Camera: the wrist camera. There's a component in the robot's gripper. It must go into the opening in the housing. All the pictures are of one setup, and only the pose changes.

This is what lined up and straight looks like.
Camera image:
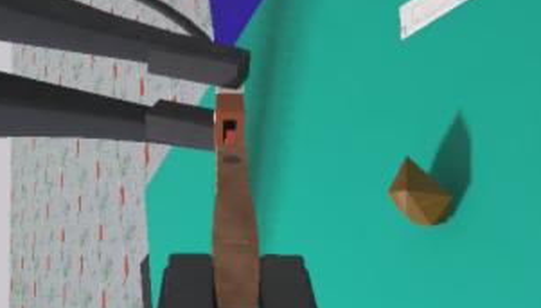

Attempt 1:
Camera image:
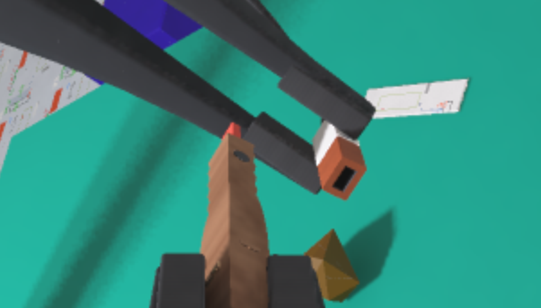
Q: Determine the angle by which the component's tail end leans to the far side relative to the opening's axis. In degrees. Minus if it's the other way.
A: 2
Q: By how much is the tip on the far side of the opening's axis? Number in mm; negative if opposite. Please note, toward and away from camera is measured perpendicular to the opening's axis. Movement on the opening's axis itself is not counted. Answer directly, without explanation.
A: -15
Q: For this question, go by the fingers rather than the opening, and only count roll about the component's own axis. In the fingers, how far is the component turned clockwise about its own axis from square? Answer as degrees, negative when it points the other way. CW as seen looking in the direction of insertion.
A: 28
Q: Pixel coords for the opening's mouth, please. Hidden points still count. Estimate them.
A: (344, 179)
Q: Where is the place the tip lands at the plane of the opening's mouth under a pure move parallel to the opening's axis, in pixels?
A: (230, 130)

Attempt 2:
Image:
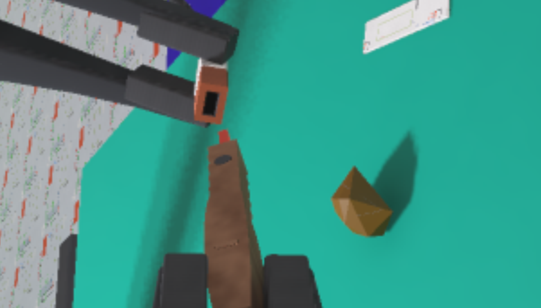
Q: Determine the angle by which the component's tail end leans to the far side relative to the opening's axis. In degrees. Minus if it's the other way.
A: 0
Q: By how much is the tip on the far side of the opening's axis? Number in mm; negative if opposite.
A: 3
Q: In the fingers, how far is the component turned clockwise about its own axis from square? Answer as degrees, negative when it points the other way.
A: -18
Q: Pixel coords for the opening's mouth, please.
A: (210, 103)
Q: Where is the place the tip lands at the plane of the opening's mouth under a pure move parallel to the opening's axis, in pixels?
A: (225, 117)

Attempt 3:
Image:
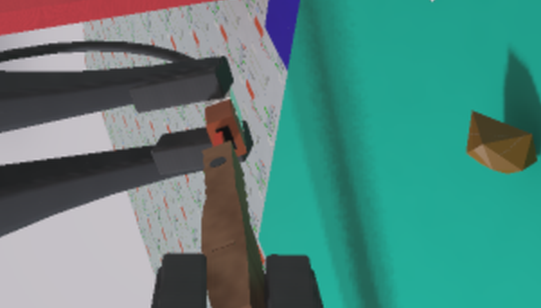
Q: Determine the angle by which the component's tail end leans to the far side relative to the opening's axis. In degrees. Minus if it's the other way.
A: 3
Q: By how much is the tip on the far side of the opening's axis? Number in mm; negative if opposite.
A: 0
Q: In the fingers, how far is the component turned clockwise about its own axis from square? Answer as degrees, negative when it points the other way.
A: -22
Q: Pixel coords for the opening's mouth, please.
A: (226, 139)
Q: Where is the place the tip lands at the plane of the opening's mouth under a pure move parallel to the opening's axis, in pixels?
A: (221, 141)

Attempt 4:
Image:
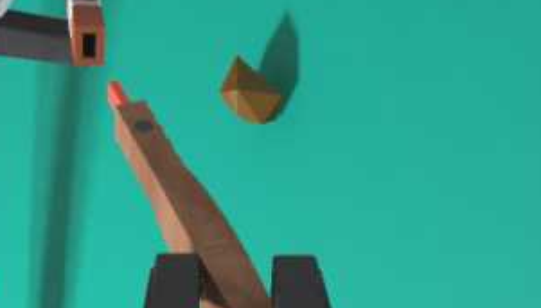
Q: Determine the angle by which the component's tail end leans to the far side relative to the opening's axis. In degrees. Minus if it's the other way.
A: 10
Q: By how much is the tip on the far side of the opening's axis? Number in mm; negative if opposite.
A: 3
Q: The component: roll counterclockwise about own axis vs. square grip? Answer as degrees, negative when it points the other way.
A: -3
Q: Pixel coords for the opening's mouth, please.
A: (89, 45)
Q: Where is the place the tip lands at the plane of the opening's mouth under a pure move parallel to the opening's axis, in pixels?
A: (106, 58)

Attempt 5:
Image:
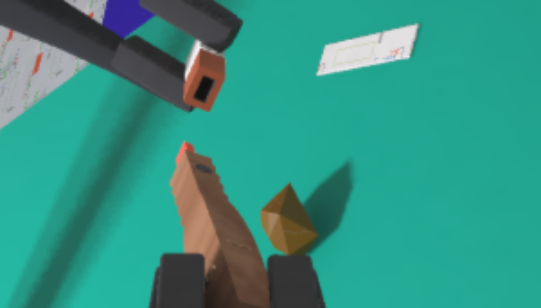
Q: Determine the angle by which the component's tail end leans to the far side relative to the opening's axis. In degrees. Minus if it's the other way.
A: -3
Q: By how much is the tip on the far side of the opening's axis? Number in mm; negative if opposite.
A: 11
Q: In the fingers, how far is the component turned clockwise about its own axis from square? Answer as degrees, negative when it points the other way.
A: 22
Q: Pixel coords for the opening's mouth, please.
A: (204, 89)
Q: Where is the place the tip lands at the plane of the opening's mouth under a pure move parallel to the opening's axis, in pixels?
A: (184, 136)

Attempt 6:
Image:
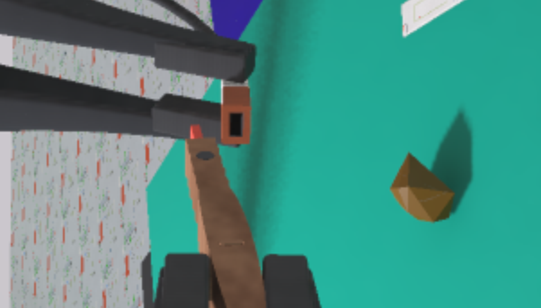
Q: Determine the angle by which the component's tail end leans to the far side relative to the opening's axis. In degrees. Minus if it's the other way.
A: 2
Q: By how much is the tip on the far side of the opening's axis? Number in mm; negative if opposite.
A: -1
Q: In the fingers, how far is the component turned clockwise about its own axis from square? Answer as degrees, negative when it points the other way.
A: 0
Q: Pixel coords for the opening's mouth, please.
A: (236, 124)
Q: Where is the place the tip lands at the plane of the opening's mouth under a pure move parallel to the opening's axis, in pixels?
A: (195, 119)

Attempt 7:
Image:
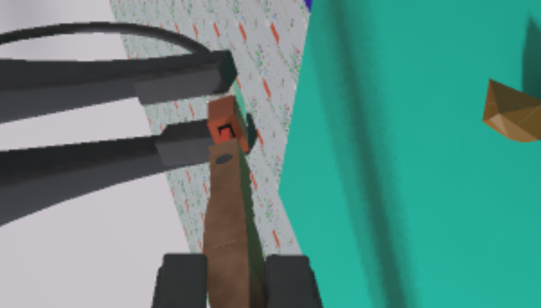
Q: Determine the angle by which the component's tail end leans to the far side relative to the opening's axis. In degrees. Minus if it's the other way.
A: 1
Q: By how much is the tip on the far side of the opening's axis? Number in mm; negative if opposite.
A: 0
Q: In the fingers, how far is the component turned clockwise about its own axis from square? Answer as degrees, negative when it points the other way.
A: -21
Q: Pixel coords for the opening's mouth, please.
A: (228, 136)
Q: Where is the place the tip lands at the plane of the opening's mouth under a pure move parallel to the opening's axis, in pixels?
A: (228, 137)
